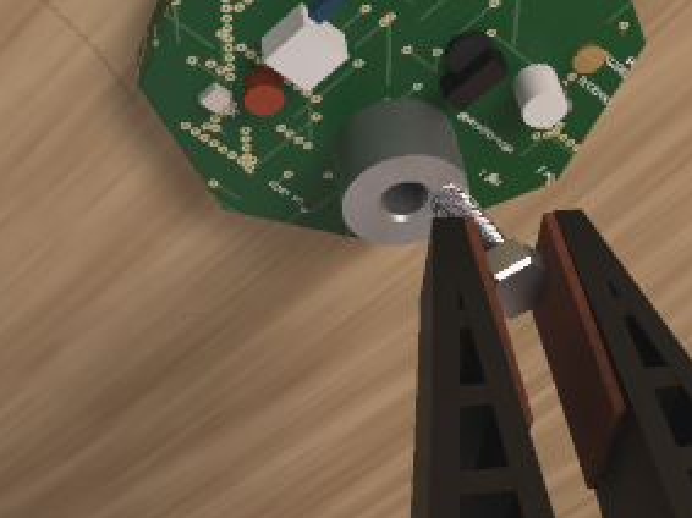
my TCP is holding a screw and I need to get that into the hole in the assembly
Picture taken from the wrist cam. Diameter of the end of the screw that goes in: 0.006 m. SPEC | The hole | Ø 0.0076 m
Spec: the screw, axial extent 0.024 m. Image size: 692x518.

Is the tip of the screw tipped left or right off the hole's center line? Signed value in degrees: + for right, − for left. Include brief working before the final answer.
Tip at (448, 199)
20 mm back along its center line: (509, 276)
If it were straight, that would be at (472, 301)
The difference has a component of 40.8 px right
At about 7.38 px/mm, that's 40.8 / 7.38 = 5.5 mm
Its back end leans asin(5.5 / 20) = 16° that way, so its tip points left
Answer: -16
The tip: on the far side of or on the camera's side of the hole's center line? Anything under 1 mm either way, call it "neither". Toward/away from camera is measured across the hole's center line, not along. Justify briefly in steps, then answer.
Tip at (448, 199), hole at (405, 202)
Gap along the axis ≈ 12.7 mm
Pushed straight in, it lands at (434, 142)
Its miss has a component of 51.1 px towards the camera
Scale that way ≈ 4.42 px/mm
Offset = 51.1 / 4.42 = 11.6 mm
Answer: camera's side
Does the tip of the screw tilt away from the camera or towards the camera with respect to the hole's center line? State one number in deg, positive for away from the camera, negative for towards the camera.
7
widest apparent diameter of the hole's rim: 47 px
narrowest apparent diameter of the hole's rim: 32 px
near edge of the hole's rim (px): (402, 186)
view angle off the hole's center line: 46 deg
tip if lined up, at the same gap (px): (417, 259)
